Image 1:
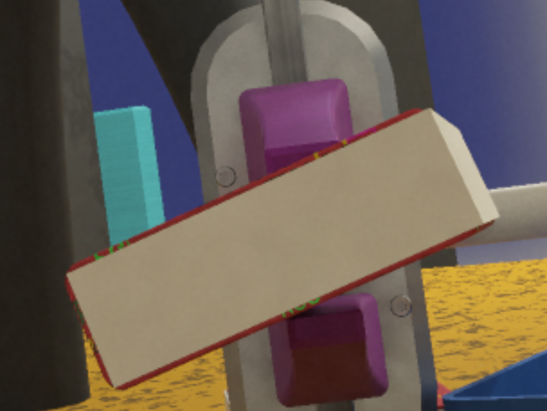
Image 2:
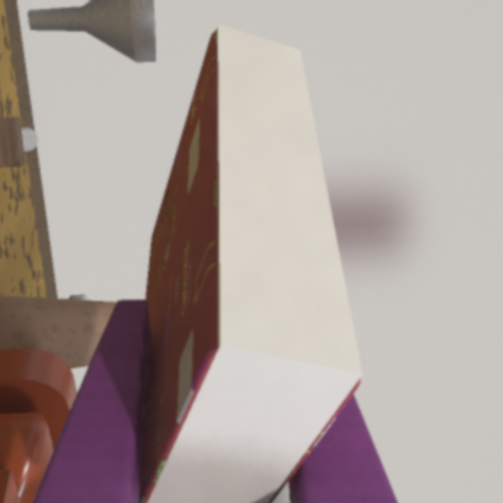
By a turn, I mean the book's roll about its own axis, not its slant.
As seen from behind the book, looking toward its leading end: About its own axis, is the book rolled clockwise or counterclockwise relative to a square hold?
Clockwise
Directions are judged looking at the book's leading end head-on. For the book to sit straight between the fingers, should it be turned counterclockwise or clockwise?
Clockwise
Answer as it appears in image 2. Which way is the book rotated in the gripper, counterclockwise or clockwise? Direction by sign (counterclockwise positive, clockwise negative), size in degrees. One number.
-17
